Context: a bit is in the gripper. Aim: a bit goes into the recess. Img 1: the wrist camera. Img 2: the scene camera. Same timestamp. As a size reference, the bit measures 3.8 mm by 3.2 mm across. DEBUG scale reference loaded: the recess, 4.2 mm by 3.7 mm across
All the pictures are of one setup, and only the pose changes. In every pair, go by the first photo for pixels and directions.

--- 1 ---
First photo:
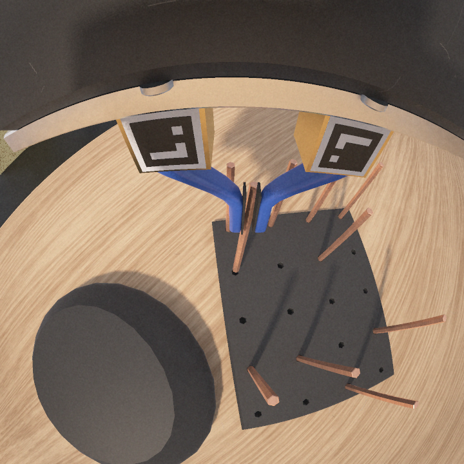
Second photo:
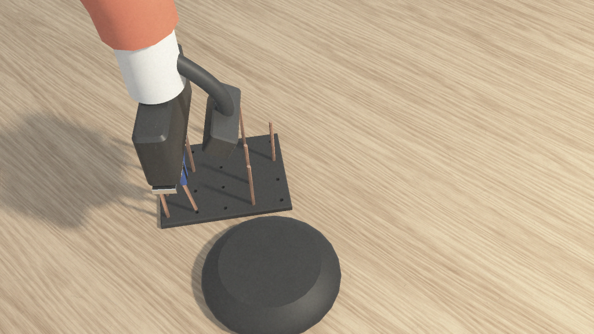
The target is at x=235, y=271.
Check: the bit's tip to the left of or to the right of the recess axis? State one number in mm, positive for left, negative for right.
-0.1

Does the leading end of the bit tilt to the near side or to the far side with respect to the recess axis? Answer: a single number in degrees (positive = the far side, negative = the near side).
-11

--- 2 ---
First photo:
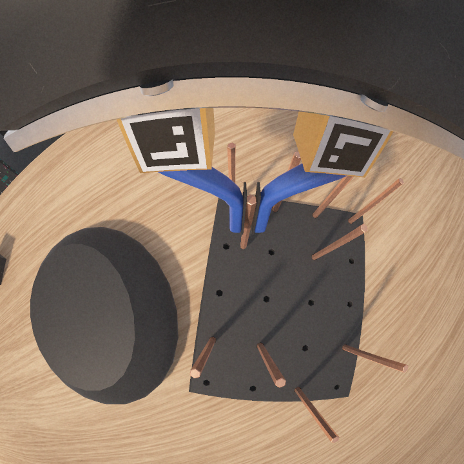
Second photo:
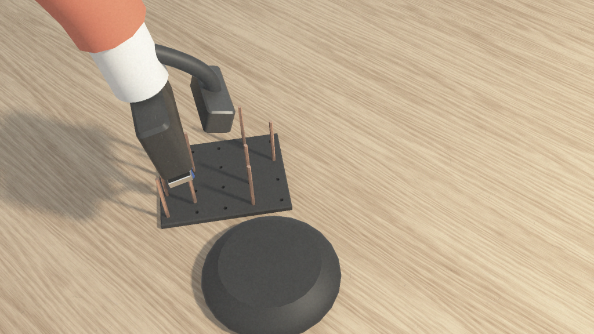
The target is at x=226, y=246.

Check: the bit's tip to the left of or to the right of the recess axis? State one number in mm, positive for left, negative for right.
-10.1

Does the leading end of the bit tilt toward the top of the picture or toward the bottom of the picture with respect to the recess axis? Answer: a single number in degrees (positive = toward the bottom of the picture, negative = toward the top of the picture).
0

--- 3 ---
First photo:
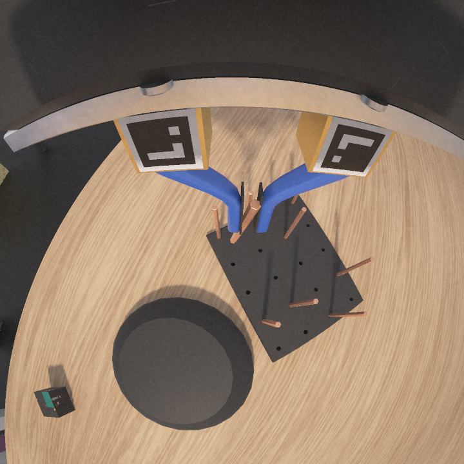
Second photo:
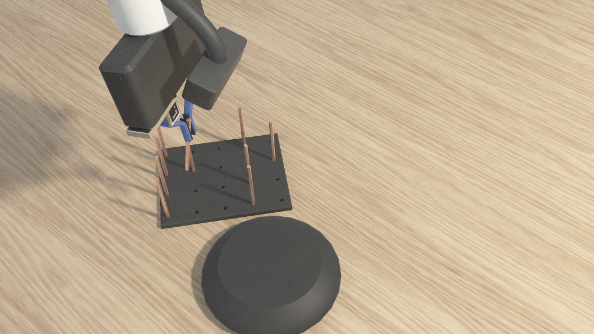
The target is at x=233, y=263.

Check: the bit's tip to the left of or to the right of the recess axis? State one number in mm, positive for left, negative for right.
0.7

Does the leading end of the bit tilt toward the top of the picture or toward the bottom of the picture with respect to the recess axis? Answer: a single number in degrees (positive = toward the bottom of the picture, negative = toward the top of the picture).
-9

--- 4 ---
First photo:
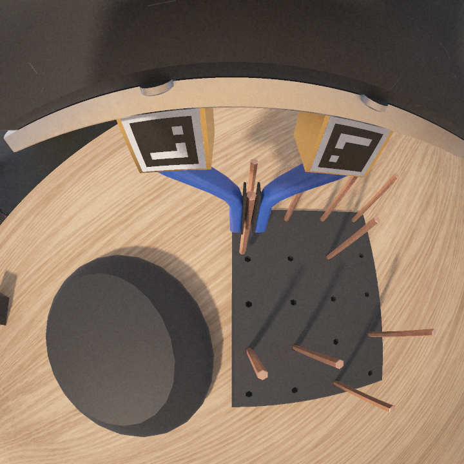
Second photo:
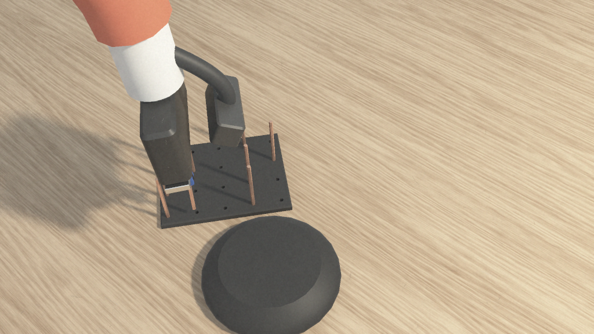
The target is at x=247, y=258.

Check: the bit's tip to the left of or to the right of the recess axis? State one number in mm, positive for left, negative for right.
4.1

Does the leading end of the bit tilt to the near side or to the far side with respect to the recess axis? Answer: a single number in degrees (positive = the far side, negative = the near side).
1
